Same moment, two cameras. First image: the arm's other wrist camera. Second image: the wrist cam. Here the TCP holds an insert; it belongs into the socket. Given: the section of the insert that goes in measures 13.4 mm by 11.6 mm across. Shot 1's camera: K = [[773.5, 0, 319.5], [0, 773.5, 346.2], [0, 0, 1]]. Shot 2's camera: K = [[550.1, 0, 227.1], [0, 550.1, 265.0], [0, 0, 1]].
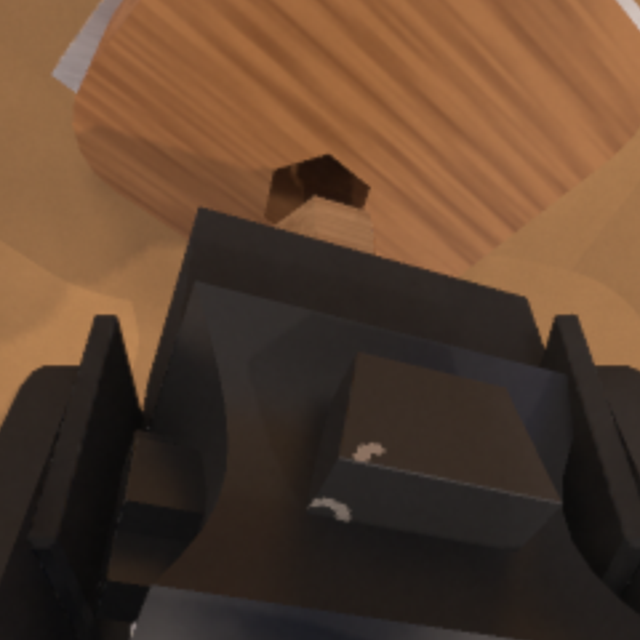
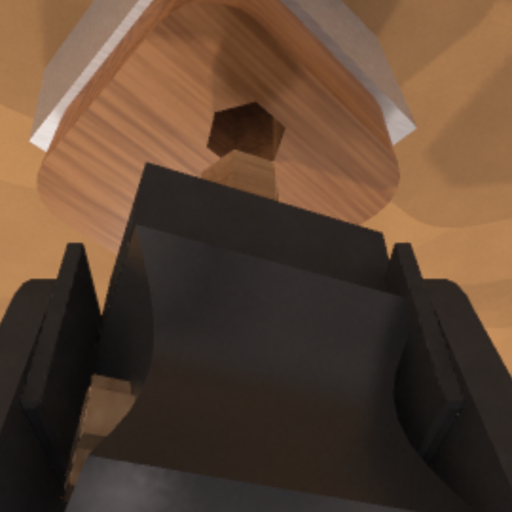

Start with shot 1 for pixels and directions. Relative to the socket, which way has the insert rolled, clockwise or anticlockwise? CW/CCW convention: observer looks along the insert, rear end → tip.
anticlockwise

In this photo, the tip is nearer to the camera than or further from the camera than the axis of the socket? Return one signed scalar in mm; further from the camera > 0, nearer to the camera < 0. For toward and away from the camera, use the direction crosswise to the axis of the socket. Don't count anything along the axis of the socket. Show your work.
Shot 1: tip at (324, 241), socket at (316, 202)
Shot 2: tip at (240, 181), socket at (245, 137)
Let g be the gap along the axis, d the offset away from shot 1's camera, and s the offset to the right in shot 1
s ≈ 0.7 mm
In shot 1 it looks 4.6 mm out along the axis: 0.54 g + 0.84 d - 0.01 s = 4.6
In shot 2 it looks 7.0 mm out along the axis: 0.56 g - 0.83 d + 0.02 s = 7.0
Solving: g = 10.6 mm, d = -1.3 mm
Answer: -1.3
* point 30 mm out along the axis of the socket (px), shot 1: (323, 366)
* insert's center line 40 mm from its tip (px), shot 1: (340, 534)
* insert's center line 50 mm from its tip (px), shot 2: (235, 490)
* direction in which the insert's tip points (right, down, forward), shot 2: [0.03, -0.73, 0.68]
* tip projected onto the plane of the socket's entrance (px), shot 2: (241, 144)
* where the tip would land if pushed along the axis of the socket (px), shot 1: (321, 193)
